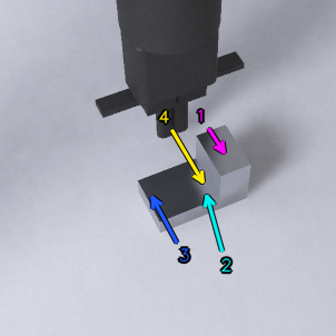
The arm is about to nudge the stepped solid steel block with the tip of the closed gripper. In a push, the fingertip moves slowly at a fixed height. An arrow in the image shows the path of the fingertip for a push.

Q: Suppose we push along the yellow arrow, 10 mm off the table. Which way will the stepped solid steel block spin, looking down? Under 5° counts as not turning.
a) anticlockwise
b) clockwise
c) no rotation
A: c
